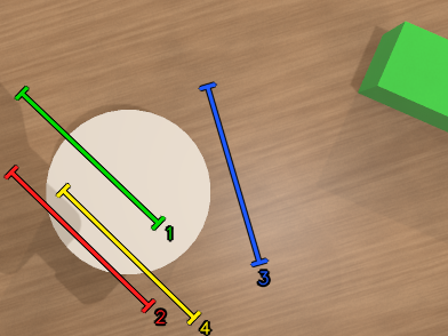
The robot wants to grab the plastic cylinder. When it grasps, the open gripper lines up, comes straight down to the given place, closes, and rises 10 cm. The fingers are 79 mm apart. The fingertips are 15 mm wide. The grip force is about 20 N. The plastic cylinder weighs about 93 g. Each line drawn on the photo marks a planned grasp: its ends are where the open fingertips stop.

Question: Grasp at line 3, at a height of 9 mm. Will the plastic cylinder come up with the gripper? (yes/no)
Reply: no
